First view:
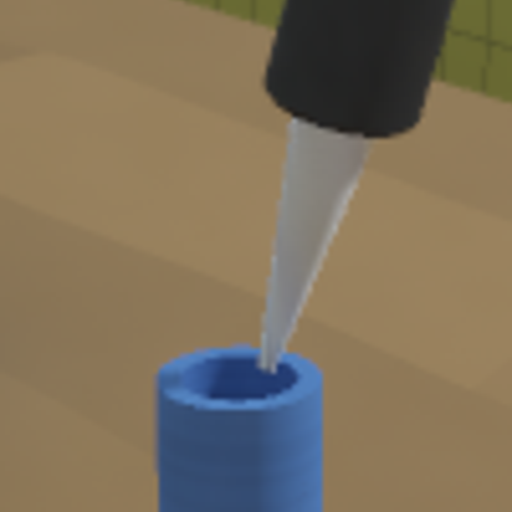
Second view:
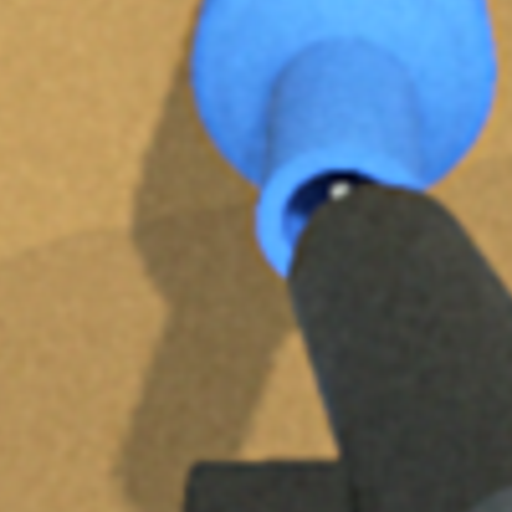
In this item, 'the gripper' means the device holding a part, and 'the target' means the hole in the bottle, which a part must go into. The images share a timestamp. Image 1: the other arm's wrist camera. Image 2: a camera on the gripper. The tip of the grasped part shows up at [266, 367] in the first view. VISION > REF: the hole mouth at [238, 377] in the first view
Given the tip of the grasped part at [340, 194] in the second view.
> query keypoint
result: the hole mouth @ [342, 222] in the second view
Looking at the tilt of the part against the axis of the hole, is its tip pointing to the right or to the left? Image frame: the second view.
Left
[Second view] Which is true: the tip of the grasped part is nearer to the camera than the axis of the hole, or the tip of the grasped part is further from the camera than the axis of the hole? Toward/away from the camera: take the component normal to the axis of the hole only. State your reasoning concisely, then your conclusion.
The second view: tip at [340, 194], hole at [342, 222]
The first view: tip at [266, 367], hole at [238, 377]
Let g be the gap along the axis, d the offset away from the second view's camera, and s the offset to the right in the second view
s ≈ -0.1 mm
In the second view it looks -2.6 mm out along the axis: 0.46 g + 0.89 d = -2.6
In the first view it looks 0.9 mm out along the axis: 0.92 g - 0.18 d - 0.34 s = 0.9
Solving: g = 0.3 mm, d = -3.1 mm
Answer: Nearer
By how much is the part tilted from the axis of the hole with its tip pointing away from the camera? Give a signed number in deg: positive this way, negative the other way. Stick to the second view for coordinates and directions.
13
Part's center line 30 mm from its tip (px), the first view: [348, 72]
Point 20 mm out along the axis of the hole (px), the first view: [236, 177]
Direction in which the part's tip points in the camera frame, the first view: [-0.19, 0.89, 0.41]
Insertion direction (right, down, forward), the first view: [0.06, 0.92, 0.39]
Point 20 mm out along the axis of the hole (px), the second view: [340, 332]
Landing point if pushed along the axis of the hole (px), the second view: [341, 193]
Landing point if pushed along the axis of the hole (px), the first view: [266, 371]
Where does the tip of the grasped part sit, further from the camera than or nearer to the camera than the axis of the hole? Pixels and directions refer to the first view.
Further
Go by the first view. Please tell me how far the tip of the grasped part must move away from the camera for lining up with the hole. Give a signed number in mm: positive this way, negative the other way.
-1.6
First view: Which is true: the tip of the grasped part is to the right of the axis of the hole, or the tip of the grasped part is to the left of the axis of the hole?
Right
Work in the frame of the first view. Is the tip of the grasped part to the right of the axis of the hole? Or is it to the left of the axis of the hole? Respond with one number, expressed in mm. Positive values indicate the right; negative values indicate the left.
2.6
